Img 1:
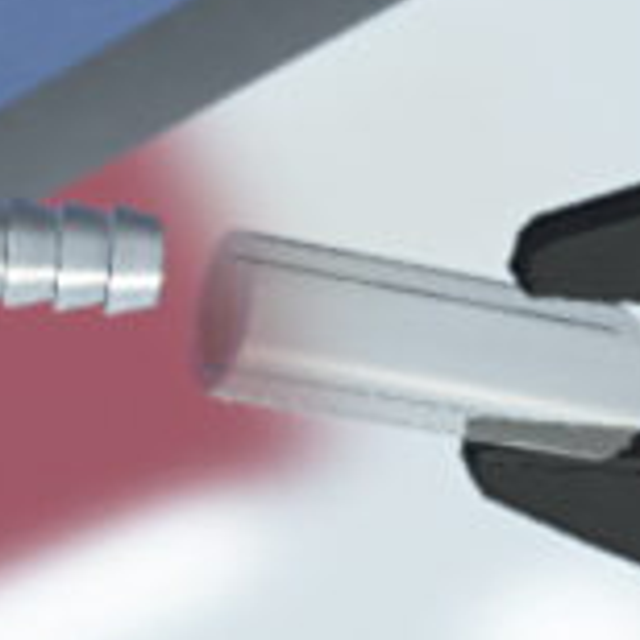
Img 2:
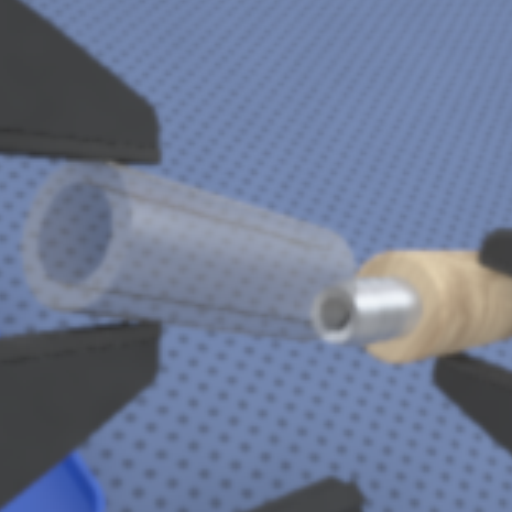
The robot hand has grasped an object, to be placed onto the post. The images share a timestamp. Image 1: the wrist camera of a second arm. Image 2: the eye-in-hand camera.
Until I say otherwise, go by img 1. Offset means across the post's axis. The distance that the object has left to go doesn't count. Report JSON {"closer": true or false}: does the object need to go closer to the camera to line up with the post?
{"closer": true}
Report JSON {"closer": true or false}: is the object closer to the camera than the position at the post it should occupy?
{"closer": false}
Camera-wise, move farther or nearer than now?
Nearer
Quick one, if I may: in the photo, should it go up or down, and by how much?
Up, 3.2 mm
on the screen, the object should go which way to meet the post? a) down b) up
b
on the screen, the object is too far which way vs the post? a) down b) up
a
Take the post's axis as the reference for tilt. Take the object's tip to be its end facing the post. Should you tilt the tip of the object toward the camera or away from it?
away
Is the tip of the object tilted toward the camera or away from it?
toward
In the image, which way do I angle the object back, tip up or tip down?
Tip down
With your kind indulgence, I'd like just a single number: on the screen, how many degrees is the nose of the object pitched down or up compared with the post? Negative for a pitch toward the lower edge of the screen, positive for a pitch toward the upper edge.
+6°
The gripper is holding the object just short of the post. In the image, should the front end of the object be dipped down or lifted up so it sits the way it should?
down
